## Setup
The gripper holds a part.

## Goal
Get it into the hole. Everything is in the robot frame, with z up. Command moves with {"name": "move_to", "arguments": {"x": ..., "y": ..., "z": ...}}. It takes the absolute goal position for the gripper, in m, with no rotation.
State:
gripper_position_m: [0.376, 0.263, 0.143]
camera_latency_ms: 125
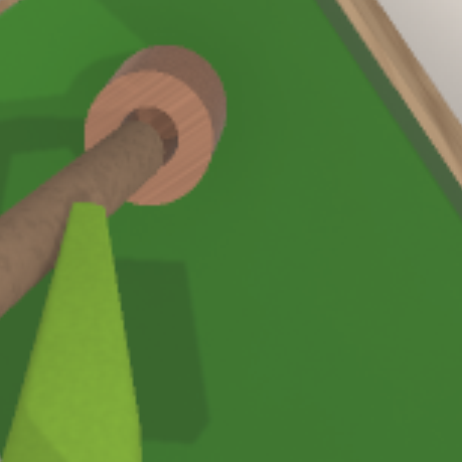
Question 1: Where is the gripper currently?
[0.376, 0.263, 0.143]
